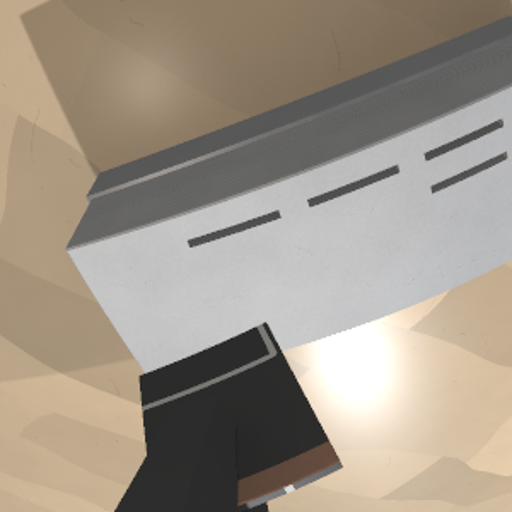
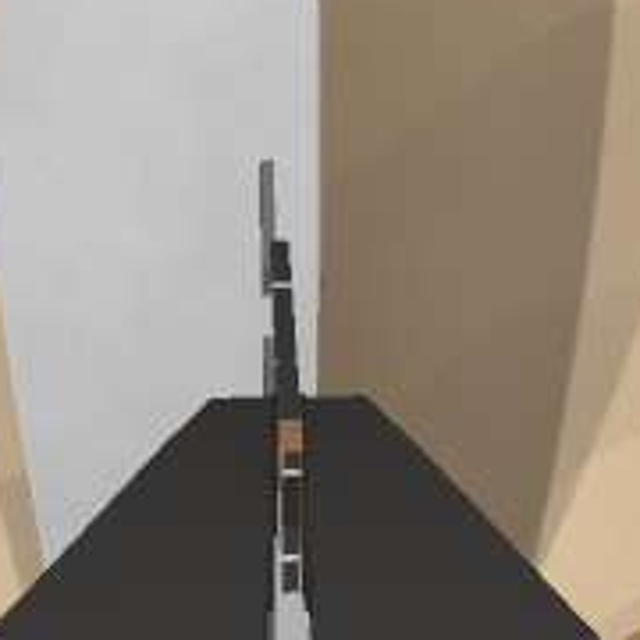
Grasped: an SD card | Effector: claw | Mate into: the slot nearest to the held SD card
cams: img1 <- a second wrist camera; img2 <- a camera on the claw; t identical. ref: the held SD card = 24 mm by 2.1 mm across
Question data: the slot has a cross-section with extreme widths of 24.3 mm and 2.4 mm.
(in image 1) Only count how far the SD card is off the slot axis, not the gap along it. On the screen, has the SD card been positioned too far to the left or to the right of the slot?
It has been positioned too far to the left.

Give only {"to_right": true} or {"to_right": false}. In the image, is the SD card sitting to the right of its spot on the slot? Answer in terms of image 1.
{"to_right": false}

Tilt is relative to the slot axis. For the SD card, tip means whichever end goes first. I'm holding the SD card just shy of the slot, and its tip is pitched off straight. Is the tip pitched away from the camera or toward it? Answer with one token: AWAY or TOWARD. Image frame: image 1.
AWAY

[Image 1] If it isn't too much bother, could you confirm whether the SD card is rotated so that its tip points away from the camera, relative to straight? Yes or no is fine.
Yes

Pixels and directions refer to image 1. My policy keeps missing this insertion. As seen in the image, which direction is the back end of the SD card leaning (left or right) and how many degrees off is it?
Right, 12 degrees

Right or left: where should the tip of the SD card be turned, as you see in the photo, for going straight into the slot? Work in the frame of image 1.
right

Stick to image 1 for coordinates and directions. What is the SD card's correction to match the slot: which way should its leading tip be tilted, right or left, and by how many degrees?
Right, 12 degrees
